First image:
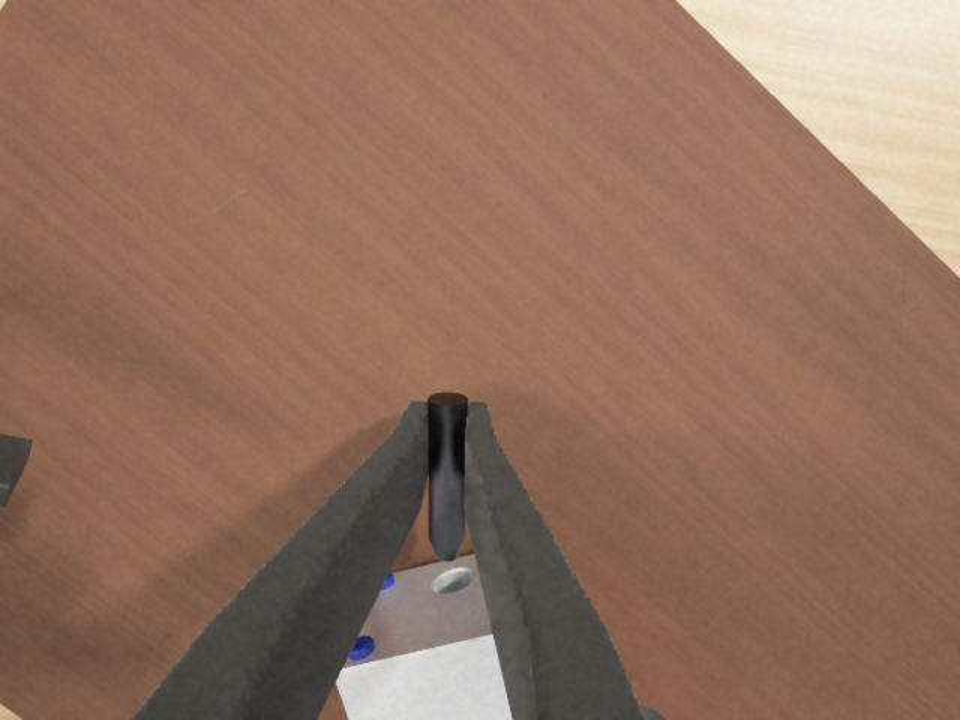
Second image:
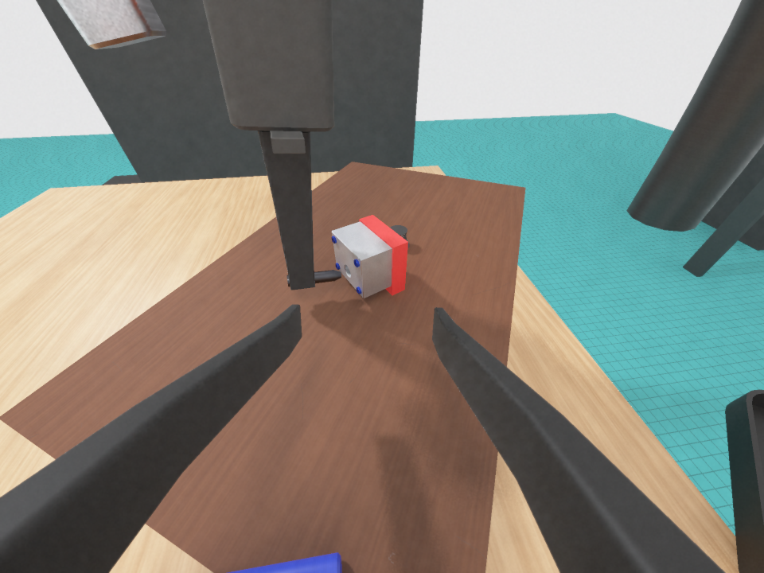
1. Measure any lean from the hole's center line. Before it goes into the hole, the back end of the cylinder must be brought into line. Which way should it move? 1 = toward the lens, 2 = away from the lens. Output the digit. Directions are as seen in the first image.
2
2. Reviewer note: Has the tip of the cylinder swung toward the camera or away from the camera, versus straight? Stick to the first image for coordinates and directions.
The tip has swung 9° away from the camera.
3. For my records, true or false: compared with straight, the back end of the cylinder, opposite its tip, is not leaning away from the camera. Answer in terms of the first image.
True
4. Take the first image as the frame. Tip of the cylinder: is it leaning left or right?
Left.
